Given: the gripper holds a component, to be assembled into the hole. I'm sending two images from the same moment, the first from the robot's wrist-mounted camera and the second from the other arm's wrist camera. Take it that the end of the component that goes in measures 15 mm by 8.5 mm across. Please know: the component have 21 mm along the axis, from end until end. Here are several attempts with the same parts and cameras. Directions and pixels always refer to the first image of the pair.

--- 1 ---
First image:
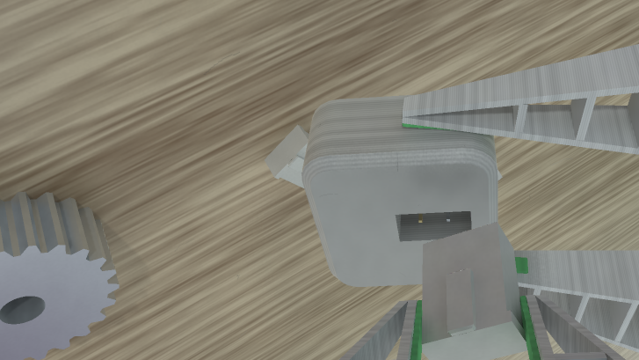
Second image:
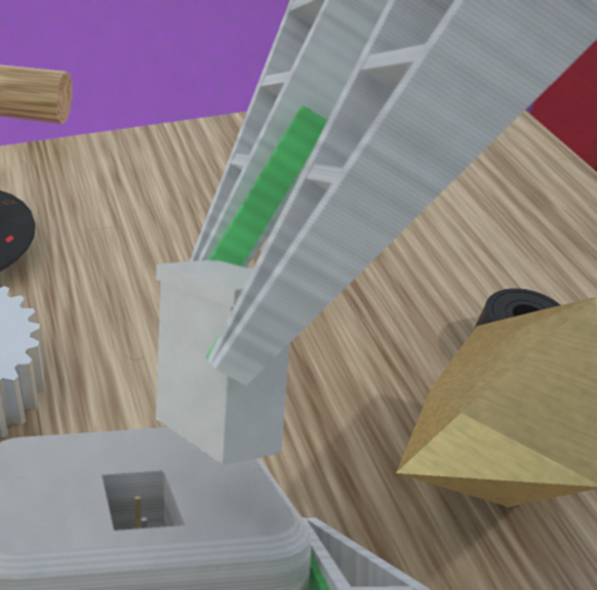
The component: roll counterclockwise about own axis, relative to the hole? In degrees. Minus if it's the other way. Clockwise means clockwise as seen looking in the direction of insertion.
20.9
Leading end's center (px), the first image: x=468, y=245
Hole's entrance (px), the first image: x=434, y=226
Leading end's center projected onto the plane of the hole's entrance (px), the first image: x=465, y=198

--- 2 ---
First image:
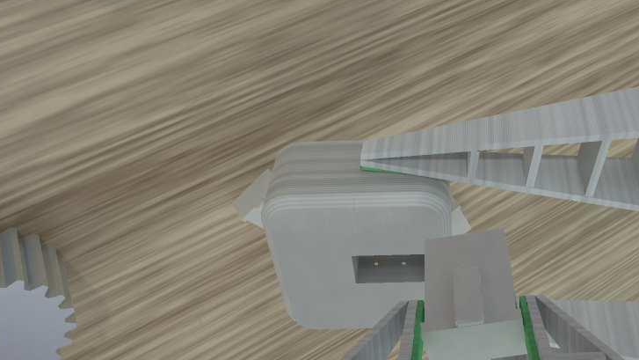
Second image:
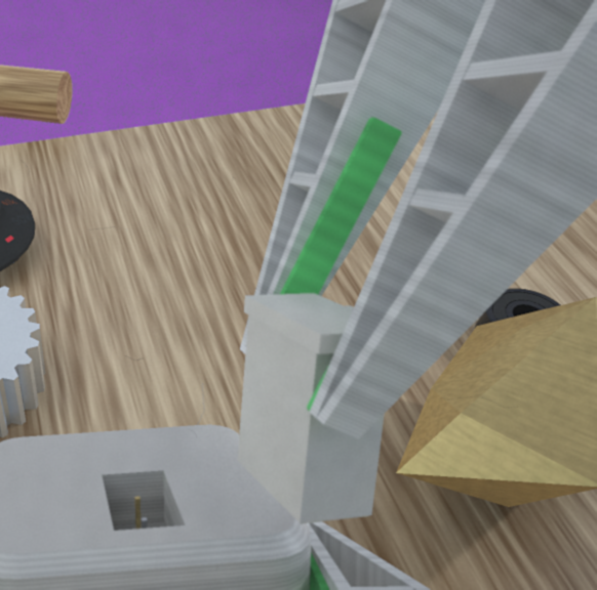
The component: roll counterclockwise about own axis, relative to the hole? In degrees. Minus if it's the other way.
9.6
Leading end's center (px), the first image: x=467, y=248
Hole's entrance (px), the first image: x=389, y=269
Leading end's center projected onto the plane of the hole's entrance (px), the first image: x=465, y=214

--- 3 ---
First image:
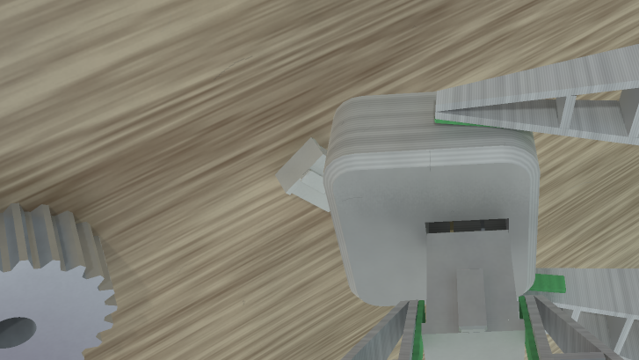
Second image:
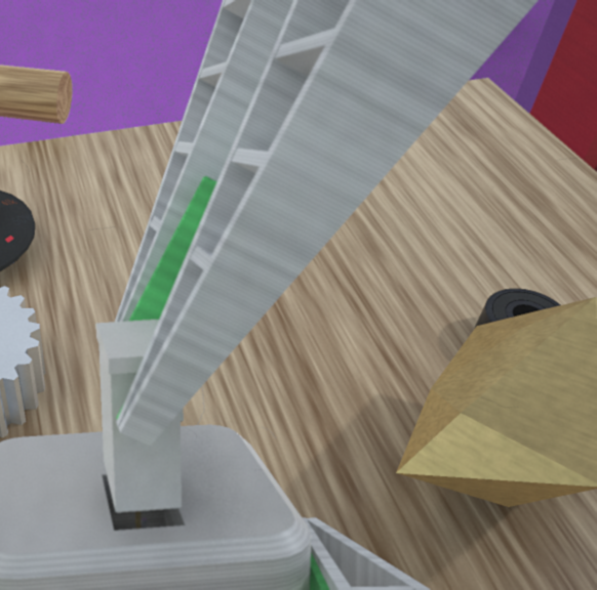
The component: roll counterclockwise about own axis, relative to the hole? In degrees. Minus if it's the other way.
0.0
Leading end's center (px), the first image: x=468, y=245
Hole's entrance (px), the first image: x=467, y=236
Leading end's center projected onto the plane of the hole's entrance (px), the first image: x=467, y=236
